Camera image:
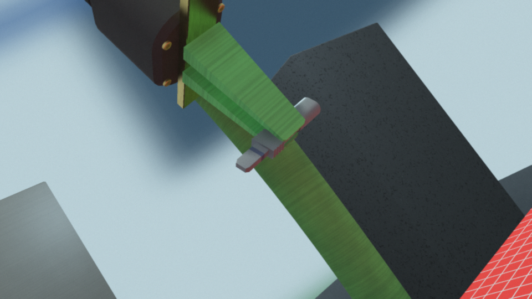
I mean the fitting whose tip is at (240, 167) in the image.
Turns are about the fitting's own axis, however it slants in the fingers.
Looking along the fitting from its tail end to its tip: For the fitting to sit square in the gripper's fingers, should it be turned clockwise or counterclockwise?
counterclockwise
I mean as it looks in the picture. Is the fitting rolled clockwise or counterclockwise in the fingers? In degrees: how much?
counterclockwise, 18 degrees
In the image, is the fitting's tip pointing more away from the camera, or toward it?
toward
